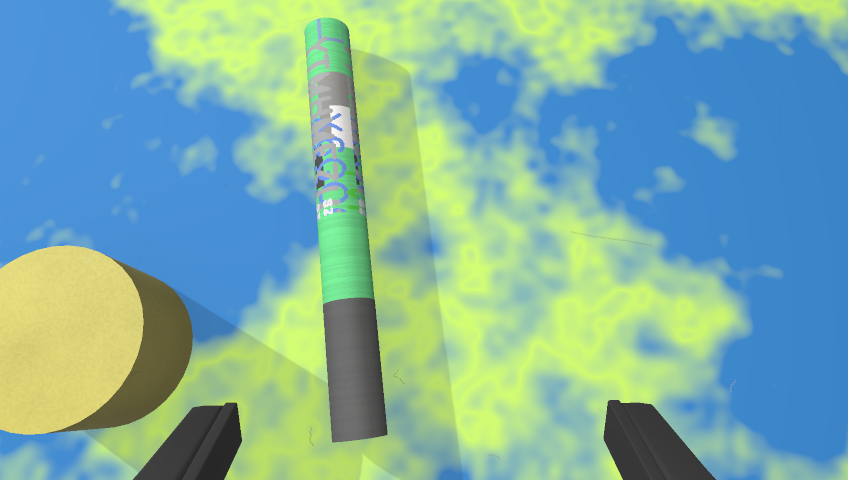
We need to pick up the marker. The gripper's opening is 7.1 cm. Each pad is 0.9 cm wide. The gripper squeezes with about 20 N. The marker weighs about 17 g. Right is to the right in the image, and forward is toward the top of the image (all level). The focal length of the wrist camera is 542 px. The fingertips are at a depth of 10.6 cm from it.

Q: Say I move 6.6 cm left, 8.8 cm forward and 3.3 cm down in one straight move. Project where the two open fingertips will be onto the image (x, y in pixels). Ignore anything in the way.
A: (82, 105) and (320, 104)

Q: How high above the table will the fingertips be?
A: 3.2 cm

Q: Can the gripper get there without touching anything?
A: Yes.
